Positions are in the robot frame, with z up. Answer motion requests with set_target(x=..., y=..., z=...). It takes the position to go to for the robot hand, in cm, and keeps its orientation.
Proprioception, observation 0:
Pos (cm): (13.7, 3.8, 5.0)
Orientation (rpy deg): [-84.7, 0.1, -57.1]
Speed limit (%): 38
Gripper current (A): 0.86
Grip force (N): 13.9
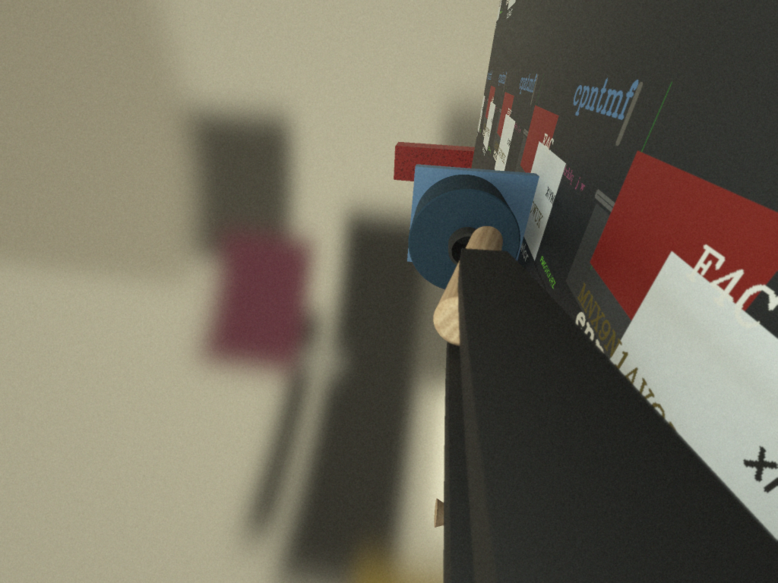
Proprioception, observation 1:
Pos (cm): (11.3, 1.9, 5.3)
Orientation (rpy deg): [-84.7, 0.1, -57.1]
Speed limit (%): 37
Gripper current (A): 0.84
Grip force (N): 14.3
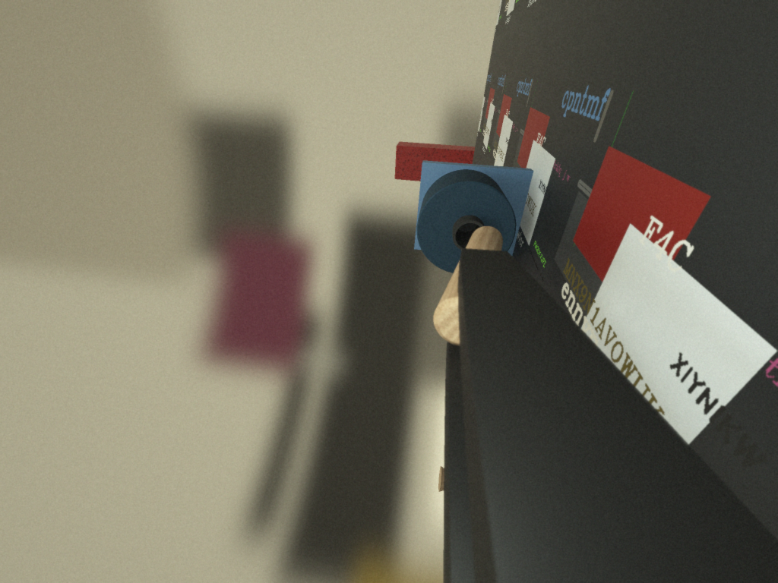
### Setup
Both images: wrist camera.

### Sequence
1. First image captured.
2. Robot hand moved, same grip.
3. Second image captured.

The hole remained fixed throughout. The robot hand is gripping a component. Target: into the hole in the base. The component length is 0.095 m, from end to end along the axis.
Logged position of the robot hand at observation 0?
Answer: (13.7, 3.8, 5.0)
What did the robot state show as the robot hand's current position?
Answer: (11.3, 1.9, 5.3)
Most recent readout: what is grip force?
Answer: 14.3 N
